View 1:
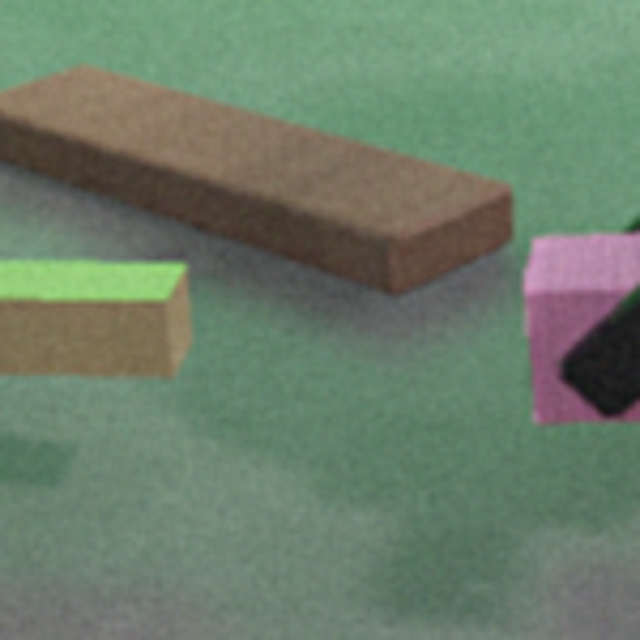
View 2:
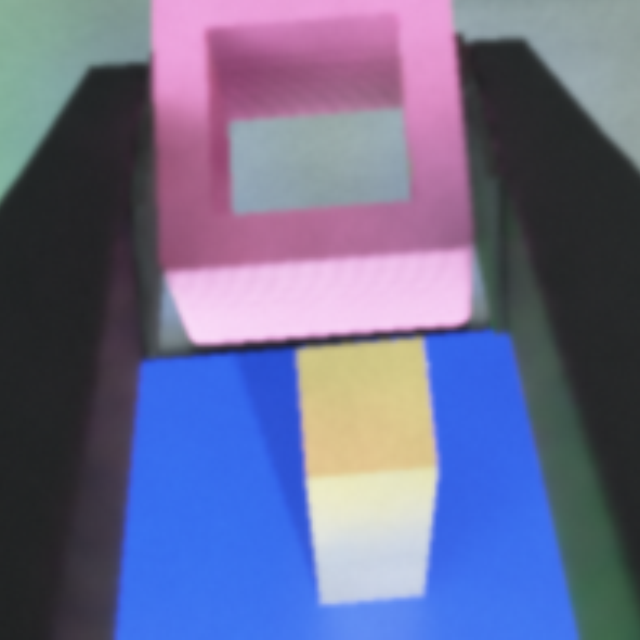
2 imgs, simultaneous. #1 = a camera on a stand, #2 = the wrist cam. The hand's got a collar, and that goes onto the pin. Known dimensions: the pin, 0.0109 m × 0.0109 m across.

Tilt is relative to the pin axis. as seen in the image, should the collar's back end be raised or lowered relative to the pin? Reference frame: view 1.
it should be lowered.

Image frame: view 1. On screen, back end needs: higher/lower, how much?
Lower, 3°

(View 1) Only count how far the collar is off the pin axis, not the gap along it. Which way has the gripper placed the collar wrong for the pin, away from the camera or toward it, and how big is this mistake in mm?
Away from the camera, 3.1 mm.
